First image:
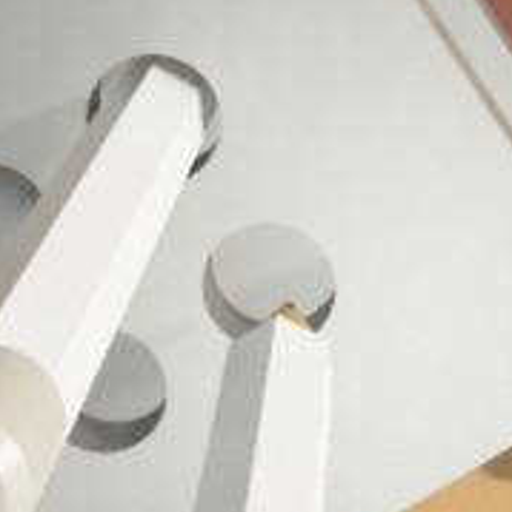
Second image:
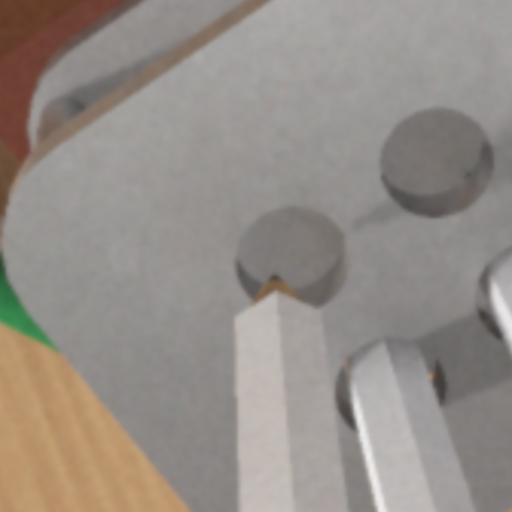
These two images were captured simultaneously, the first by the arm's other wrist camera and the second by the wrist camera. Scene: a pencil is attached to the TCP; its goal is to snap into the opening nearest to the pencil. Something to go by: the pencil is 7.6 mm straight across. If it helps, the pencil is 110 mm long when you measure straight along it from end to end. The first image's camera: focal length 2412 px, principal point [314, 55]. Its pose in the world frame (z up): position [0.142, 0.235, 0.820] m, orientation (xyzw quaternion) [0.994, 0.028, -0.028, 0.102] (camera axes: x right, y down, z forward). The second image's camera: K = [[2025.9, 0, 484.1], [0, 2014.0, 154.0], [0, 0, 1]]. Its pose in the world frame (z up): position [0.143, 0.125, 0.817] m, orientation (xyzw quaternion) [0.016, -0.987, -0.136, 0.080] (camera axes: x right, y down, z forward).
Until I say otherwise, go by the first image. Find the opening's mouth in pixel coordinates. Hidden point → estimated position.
[268, 287]

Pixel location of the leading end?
[289, 307]

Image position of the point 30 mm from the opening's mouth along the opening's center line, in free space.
[229, 430]

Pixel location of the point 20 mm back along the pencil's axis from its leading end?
[275, 401]

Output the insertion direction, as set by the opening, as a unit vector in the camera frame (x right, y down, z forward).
[0.06, -0.20, 0.98]

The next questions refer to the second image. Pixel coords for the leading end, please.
[274, 278]

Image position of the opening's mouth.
[293, 261]

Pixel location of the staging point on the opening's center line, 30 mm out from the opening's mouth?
[319, 392]

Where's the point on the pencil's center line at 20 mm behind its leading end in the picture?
[282, 366]

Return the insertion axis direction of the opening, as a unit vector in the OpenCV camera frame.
[-0.15, -0.27, 0.95]

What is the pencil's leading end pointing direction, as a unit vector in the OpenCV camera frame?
[-0.13, -0.27, 0.95]

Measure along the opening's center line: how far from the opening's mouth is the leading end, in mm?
4.6 mm

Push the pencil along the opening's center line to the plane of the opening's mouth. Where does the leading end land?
[271, 261]

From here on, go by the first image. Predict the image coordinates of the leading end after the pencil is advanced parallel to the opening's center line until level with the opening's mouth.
[293, 288]

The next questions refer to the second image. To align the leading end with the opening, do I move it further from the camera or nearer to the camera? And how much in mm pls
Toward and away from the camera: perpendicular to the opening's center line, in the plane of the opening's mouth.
0.3 mm further

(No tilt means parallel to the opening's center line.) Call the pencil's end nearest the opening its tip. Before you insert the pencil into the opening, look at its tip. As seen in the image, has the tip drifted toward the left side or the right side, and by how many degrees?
The right side, 2 degrees

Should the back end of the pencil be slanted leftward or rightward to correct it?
It should be slanted rightward.

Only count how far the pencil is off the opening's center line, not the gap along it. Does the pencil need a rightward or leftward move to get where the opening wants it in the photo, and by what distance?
Rightward, 1.8 mm

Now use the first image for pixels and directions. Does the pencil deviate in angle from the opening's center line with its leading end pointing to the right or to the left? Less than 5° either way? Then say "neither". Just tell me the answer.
neither
